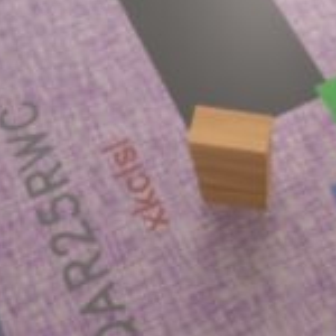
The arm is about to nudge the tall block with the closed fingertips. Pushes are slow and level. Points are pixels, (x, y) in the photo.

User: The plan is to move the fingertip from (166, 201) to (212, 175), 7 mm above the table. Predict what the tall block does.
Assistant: It slides, and turns clockwise by about 20° (seen from above).
